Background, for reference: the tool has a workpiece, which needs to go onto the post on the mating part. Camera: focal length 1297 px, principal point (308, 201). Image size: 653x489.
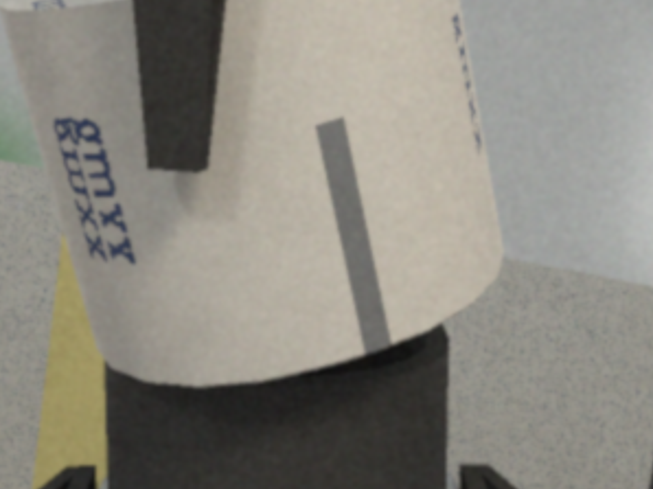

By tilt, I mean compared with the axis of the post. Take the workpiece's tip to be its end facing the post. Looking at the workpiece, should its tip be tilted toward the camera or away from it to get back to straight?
toward
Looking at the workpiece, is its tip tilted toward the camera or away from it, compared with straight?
away
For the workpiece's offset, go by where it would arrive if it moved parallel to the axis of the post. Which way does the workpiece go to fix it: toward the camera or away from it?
Away from the camera, 7.2 mm.
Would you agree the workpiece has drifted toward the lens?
Yes
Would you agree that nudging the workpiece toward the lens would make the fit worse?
Yes
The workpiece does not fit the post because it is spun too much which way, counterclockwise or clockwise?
counterclockwise
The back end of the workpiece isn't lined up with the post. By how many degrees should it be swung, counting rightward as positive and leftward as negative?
+12°
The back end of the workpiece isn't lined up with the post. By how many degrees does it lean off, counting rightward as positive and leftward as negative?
-12°
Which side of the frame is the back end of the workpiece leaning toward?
Left
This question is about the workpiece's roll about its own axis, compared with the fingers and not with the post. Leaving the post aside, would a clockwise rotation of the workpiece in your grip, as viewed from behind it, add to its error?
No
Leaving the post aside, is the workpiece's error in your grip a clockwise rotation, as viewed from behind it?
No
